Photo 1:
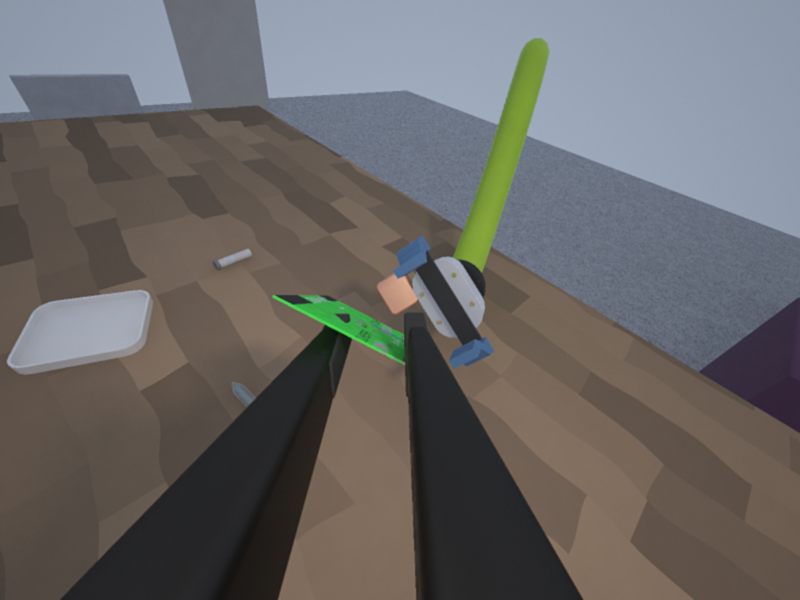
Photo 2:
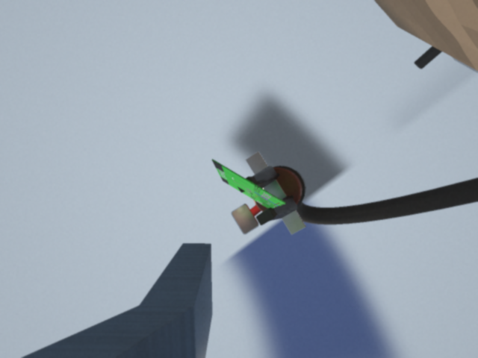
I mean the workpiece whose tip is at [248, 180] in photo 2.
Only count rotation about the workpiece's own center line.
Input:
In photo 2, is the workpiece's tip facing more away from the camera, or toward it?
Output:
toward

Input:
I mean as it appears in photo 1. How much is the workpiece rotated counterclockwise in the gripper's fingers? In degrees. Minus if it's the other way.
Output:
-28.0
